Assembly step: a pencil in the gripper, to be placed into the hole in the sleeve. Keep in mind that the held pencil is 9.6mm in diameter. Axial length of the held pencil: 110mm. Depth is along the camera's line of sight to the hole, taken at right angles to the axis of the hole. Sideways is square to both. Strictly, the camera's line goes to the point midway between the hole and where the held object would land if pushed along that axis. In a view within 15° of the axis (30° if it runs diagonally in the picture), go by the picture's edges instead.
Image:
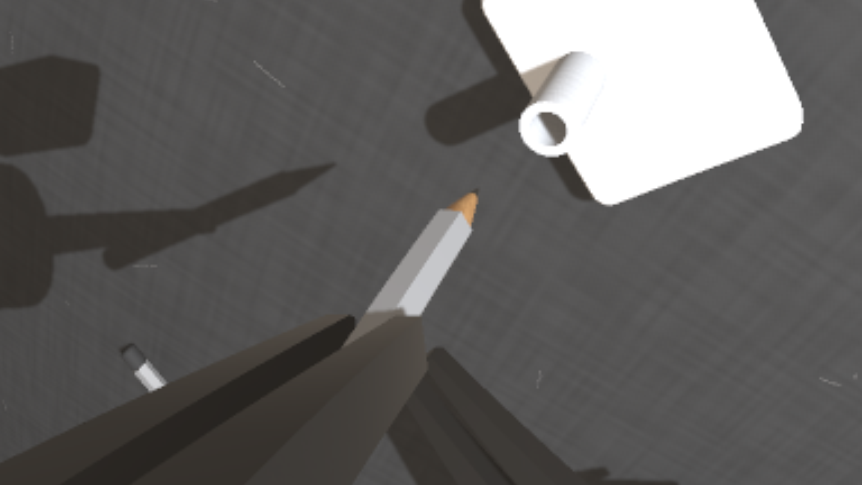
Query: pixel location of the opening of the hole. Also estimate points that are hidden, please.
(548, 129)
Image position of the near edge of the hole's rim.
(557, 115)
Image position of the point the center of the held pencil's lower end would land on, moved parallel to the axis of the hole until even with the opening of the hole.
(517, 126)
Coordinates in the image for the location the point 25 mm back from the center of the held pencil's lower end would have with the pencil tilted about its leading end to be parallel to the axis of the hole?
(440, 251)
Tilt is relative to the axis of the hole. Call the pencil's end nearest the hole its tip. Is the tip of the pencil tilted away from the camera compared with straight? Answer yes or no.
yes
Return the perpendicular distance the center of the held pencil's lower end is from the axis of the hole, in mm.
8.4 mm
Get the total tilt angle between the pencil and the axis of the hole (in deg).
7 deg
